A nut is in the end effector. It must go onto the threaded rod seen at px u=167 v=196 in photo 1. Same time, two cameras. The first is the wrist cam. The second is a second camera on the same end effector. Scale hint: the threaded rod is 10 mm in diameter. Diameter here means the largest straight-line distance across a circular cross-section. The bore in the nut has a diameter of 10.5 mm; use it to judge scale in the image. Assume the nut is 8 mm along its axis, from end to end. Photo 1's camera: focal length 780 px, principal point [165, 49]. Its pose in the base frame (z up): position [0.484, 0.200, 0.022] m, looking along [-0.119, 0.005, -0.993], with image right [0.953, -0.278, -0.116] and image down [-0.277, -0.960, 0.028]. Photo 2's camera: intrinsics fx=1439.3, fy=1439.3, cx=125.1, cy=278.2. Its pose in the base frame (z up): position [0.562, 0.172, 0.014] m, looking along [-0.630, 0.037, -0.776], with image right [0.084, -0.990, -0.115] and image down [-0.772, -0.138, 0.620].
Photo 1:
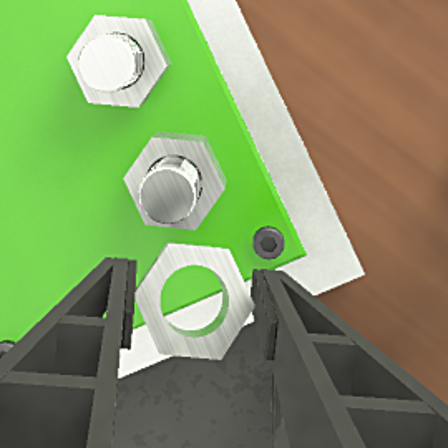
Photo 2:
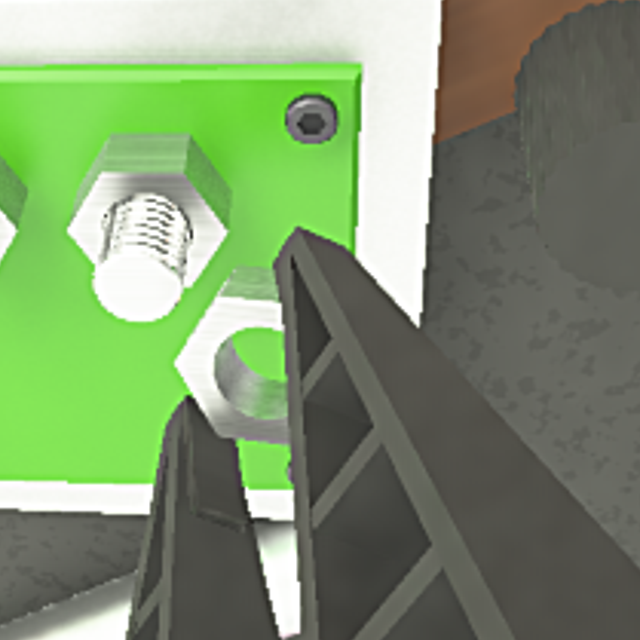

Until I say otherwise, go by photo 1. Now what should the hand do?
Swing the nut's back end 3.5° to the left and 16.8° away from the viewer, pivoting on its leading end. Move the nut 9.2 mm to the left and 12.8 mm toward the viewer. Then guide it straight on.
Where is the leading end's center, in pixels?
[190, 296]
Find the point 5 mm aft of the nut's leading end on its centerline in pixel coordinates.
[192, 298]
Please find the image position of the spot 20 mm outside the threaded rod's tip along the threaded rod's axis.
[150, 226]
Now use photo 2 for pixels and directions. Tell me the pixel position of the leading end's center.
[279, 337]
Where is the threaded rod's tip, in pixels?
[137, 289]
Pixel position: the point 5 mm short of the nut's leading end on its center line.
[270, 358]
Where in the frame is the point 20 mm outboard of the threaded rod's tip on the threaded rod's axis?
[114, 416]
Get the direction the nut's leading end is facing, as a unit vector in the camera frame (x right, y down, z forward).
[0.29, -0.40, 0.87]
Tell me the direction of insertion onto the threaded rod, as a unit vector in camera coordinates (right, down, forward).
[0.12, -0.62, 0.78]
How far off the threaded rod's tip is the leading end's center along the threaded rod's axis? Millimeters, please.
4.5 mm
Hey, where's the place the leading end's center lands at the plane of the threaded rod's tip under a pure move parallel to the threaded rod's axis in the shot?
[281, 310]
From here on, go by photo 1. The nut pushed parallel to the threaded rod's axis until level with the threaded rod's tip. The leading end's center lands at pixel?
[192, 286]
